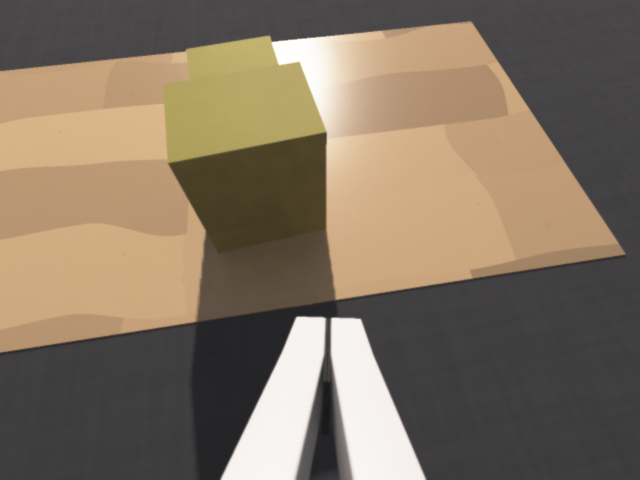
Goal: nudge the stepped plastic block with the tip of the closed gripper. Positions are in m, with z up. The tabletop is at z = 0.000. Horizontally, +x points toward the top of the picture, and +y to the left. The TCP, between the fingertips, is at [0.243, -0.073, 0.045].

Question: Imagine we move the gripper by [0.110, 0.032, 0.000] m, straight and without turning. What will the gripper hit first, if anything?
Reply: The stepped plastic block
